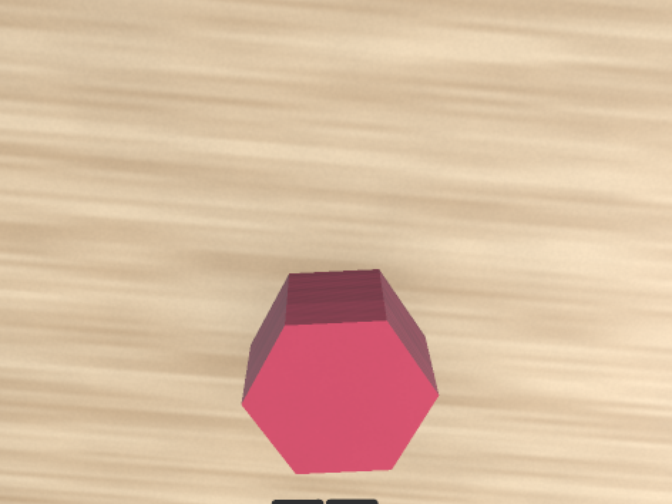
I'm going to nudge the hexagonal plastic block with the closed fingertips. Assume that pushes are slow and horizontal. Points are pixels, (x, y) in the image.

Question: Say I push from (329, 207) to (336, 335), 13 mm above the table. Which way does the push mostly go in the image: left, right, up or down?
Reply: down

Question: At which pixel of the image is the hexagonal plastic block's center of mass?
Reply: (338, 368)

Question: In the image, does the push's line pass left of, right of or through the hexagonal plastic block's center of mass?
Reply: Through it

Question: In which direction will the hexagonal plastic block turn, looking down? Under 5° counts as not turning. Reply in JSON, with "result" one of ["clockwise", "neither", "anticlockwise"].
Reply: {"result": "neither"}
